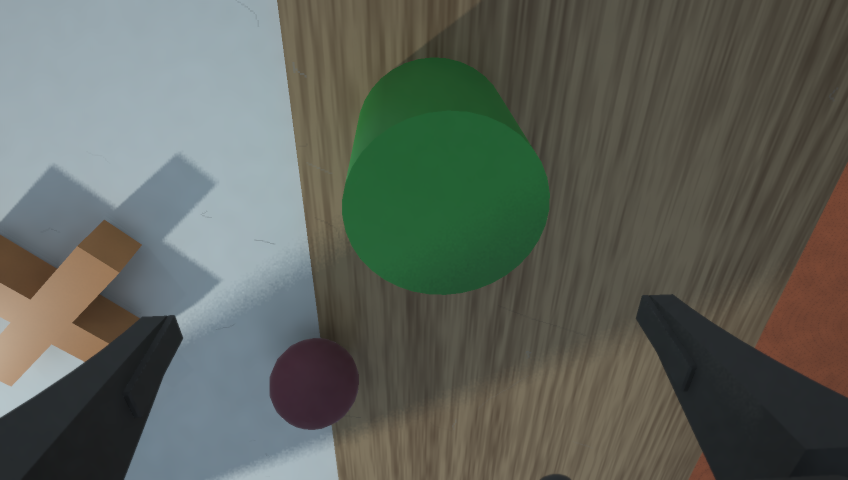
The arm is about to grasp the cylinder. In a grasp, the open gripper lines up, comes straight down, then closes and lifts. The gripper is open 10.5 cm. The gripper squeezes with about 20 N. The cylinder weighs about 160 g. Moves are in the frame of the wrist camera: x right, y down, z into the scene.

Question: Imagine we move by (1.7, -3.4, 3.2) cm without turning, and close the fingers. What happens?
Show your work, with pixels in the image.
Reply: Open fingertips: (292, 189) and (648, 176)
Their height above the table: 5.5 cm
Way in: clear.
The fingers overlap it by 0.8 cm from their tips.
Width at the pads: 5.8 cm
Once gripped, the pads press on it about 5° from head-on.
Weight: about 160 g
Center of mass: (438, 168), 0.5 cm horizontally from the middle of where it's gripped
The pads can hold that.
Answer: It's held firmly, and lifts cleanly.

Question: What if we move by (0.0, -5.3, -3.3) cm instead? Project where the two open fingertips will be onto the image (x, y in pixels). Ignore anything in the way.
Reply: (76, 27) and (724, 11)

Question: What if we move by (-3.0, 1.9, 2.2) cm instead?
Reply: (111, 383) and (496, 365)
